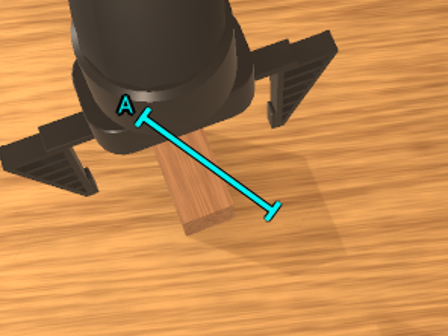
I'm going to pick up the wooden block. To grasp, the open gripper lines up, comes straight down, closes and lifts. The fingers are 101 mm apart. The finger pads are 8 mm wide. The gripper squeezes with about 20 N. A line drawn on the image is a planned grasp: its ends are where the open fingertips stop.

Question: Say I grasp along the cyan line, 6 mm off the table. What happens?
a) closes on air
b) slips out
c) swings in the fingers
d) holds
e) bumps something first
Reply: b
